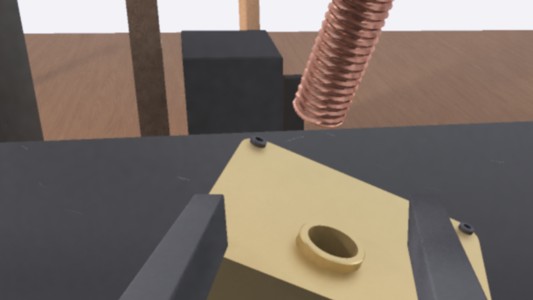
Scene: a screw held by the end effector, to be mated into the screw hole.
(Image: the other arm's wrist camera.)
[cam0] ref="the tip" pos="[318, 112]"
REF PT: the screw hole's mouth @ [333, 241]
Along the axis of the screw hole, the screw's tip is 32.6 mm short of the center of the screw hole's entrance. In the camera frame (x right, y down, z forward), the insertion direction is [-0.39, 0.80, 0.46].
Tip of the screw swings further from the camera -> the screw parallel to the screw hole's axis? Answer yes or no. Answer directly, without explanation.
No
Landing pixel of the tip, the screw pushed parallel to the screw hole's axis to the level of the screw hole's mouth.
[280, 204]
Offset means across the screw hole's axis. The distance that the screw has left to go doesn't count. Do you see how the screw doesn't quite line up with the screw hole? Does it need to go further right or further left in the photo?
It needs to go further right.
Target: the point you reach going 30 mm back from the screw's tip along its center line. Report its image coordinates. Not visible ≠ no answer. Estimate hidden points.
[354, 21]
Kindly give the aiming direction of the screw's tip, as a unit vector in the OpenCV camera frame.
[-0.35, 0.69, 0.64]
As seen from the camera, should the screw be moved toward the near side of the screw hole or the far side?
near
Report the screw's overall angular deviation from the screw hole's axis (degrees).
12°
